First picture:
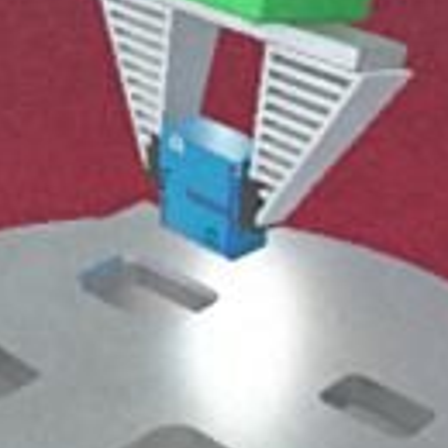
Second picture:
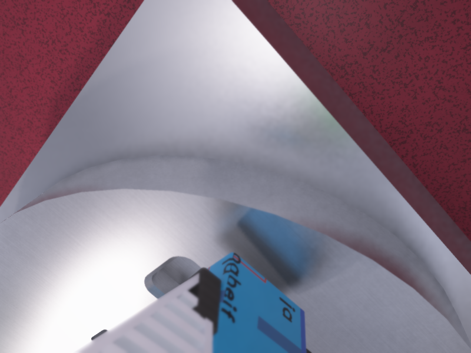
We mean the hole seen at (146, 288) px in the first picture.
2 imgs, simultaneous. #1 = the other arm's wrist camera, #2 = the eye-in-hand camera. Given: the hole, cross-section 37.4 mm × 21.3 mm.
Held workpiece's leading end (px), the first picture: (212, 235)
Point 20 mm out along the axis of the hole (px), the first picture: (142, 225)
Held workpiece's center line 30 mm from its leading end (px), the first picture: (216, 141)
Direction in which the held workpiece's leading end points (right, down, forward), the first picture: [-0.03, 0.86, 0.50]
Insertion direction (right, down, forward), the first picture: [0.03, 0.88, 0.48]
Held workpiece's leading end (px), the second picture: (253, 293)
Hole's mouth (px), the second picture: (202, 304)
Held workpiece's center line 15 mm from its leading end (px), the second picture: (247, 340)
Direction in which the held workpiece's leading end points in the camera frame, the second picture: [0.14, -0.49, 0.86]
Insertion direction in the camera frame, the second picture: [0.20, -0.46, 0.86]
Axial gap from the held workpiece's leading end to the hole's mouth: 7.2 mm
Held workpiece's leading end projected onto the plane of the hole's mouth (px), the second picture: (256, 275)
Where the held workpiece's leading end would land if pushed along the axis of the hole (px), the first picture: (212, 257)
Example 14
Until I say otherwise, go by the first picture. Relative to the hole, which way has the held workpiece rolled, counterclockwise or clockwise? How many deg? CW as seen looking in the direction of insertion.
0 deg
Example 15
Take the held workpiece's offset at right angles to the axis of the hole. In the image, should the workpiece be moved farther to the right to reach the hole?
No
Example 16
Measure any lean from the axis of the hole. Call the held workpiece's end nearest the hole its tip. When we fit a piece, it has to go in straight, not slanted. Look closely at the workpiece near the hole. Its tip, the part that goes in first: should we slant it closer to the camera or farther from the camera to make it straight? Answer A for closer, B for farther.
A
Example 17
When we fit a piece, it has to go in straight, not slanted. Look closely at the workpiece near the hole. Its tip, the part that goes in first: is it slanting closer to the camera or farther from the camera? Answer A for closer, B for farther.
B
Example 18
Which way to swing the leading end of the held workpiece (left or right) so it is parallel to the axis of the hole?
Right
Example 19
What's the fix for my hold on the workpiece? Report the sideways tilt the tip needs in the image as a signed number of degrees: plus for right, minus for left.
3°
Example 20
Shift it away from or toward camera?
Toward
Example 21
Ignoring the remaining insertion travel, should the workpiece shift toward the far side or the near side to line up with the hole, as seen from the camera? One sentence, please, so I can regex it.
It should shift toward the near side.
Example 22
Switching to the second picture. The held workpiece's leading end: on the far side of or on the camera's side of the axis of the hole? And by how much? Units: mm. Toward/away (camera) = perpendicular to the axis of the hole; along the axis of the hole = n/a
Camera's side, 21.0 mm
